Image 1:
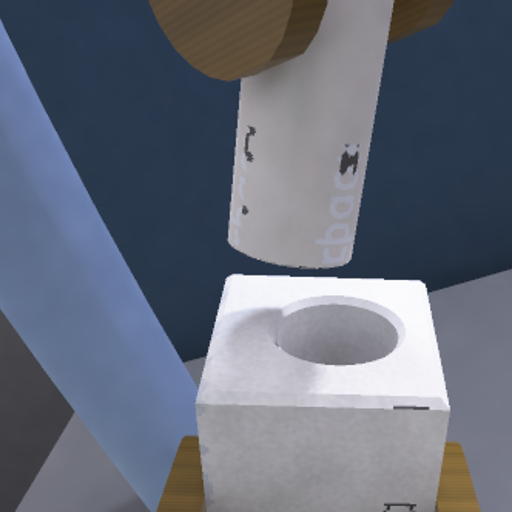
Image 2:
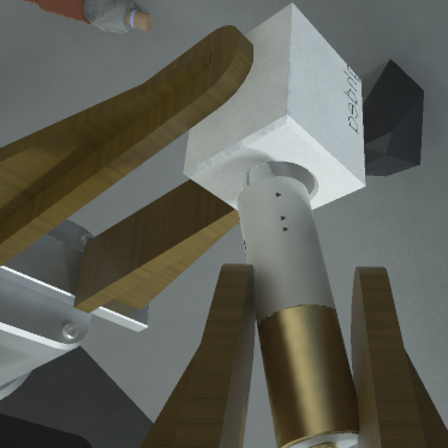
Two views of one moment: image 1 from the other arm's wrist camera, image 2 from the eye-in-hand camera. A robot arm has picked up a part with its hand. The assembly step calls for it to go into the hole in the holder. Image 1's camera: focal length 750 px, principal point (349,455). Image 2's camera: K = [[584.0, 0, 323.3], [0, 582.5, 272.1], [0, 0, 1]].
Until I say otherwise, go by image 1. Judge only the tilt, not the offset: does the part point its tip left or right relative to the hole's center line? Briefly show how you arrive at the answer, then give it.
Tip at (289,250)
20 mm back along its center line: (314,56)
If it were straight, that would be at (288,58)
The difference has a component of 25.4 px right
At about 9.98 px/mm, that's 25.4 / 9.98 = 2.5 mm
Its back end leans asin(2.5 / 20) = 7° that way, so its tip points left
Final answer: Left

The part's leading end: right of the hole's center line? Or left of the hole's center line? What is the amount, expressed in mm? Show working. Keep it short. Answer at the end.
Tip at (289,250), hole at (337,327)
Gap along the axis ≈ 8.1 mm
Pushed straight in, it lands at (290,313)
Its miss has a component of 46.8 px left
Scale that way ≈ 8.28 px/mm
Offset = 46.8 / 8.28 = 5.7 mm
Final answer: 5.7 mm left

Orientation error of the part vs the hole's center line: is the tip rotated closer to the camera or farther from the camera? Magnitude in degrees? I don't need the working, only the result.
9° closer

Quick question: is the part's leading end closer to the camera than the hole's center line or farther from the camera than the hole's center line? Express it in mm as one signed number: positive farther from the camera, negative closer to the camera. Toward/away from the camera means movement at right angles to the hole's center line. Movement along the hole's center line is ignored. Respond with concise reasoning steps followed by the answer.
Image 1: tip at (289,250), hole at (337,327)
Image 2: tip at (272,198), hole at (280,186)
Let g be the gap along the axis, d the offset away from image 1's camera, and s the offset to the right in image 1
s ≈ -5.6 mm
In image 1 it looks 8.6 mm out along the axis: 0.87 g + 0.5 d + 0.02 s = 8.6
In image 2 it looks 2.5 mm out along the axis: 0.79 g - 0.42 d + 0.45 s = 2.5
Solving: g = 8.1 mm, d = 3.3 mm
Final answer: +3.3
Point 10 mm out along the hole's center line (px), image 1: (339,248)
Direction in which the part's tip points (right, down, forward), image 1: [-0.16, 0.85, 0.49]
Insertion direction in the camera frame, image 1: [-0.04, 0.77, 0.63]
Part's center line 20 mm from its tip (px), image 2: (289,284)
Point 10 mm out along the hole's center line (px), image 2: (278,224)
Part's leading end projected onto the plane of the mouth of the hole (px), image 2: (274,166)
